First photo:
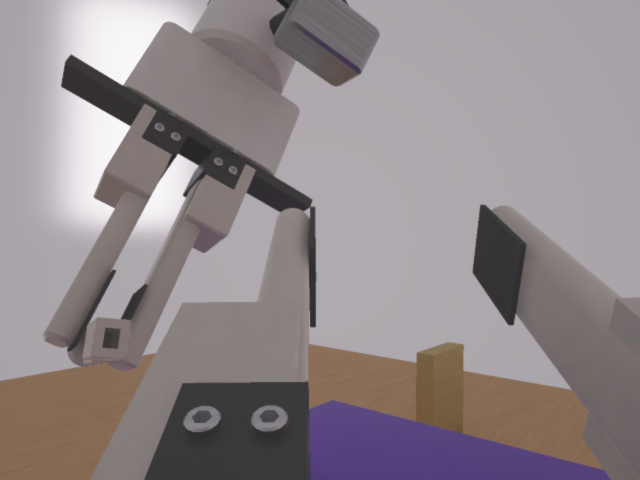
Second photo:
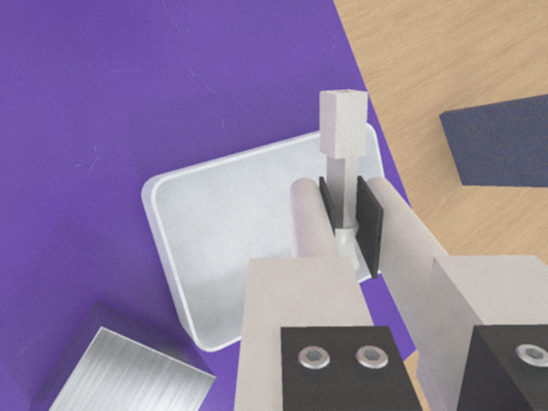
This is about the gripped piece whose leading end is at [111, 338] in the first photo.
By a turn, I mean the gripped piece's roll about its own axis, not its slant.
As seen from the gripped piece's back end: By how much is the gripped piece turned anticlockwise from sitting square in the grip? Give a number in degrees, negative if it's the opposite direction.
-18.0
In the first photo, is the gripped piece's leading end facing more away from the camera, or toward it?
Toward
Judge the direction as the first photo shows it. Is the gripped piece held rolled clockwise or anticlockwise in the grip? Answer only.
Anticlockwise
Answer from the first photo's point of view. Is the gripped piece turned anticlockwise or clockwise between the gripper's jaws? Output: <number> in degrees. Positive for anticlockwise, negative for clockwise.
+18.0
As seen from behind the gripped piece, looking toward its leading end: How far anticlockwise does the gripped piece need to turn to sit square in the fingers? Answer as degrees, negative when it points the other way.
+18.0
